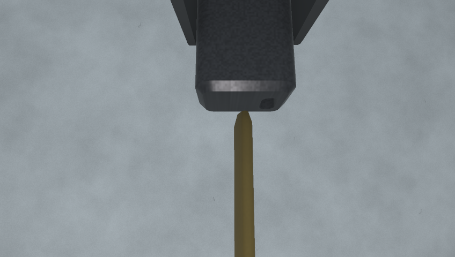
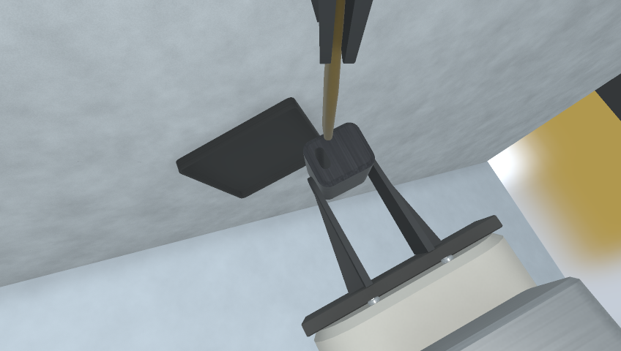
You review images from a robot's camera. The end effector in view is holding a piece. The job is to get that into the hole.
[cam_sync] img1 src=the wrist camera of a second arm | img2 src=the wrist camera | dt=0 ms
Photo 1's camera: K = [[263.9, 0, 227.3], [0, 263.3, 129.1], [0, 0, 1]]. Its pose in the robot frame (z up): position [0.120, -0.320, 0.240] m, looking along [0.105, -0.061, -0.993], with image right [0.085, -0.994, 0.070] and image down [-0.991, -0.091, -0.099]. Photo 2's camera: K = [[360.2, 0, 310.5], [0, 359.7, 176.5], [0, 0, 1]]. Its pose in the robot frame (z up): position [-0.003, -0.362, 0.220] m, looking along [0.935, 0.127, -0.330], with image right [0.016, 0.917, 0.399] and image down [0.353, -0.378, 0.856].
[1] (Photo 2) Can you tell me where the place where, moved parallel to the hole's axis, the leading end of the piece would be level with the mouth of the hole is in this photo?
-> (327, 133)
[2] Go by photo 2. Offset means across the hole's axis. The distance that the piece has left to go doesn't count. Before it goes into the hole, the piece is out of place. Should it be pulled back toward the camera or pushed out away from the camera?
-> Pulled back
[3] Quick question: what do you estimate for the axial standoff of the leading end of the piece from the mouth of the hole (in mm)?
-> 0 mm
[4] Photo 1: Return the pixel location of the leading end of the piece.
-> (242, 113)
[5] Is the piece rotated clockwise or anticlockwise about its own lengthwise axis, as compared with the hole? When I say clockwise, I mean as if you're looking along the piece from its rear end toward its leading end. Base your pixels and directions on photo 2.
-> Clockwise
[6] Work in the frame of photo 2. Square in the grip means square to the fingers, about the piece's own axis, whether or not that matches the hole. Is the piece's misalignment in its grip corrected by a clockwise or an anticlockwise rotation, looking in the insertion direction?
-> Clockwise
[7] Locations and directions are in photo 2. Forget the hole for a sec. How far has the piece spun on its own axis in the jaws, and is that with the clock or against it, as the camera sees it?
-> 7 degrees against the clock
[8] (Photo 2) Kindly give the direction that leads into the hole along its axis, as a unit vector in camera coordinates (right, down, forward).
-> [0.04, 0.22, 0.98]
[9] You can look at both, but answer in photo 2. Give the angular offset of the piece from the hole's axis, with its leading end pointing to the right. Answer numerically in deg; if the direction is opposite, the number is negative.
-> -1
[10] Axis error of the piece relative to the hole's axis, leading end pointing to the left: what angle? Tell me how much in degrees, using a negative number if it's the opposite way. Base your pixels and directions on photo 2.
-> 1
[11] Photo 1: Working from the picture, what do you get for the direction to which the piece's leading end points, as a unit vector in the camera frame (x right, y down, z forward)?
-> [0.00, -0.97, 0.25]
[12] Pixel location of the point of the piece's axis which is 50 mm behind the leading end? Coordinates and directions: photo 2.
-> (331, 80)
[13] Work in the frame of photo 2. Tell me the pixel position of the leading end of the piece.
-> (327, 133)
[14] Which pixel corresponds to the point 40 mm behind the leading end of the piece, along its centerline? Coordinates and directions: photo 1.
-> (244, 245)
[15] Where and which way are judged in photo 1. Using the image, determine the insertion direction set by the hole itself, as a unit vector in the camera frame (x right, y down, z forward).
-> [0.00, -0.98, 0.22]
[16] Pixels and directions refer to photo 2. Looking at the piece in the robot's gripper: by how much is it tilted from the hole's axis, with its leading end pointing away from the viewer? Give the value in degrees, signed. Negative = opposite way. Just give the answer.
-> 2
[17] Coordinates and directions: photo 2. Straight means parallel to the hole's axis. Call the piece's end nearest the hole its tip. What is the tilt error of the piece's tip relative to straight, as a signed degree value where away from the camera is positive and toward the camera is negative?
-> +2°
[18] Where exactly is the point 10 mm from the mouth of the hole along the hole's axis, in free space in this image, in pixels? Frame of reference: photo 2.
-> (322, 151)
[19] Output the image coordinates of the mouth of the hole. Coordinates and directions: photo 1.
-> (268, 103)
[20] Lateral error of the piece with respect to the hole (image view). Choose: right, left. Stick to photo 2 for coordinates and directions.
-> Right
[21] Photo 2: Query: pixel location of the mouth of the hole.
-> (322, 158)
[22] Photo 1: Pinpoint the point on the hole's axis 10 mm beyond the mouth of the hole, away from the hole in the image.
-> (269, 137)
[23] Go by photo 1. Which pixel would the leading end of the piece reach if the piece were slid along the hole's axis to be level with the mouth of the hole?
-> (242, 112)
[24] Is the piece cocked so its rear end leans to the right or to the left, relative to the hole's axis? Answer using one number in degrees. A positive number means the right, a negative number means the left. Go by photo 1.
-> 0
